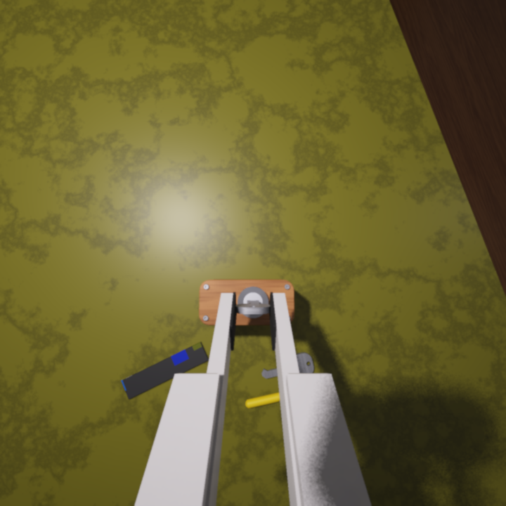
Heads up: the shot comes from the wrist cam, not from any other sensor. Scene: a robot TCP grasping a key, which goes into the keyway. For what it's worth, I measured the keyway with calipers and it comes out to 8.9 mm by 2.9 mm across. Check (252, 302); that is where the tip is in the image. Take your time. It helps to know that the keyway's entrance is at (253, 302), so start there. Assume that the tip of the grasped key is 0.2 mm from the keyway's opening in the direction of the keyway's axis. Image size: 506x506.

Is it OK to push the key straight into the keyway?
Yes. It's lined up and straight, so guide it straight in.
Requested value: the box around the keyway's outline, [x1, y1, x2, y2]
[247, 300, 258, 304]
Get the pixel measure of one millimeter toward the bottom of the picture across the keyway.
1.3
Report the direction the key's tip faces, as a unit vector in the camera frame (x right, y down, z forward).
[0.00, 0.10, 1.00]
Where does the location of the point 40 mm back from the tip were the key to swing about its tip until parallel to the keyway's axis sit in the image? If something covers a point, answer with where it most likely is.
(252, 308)
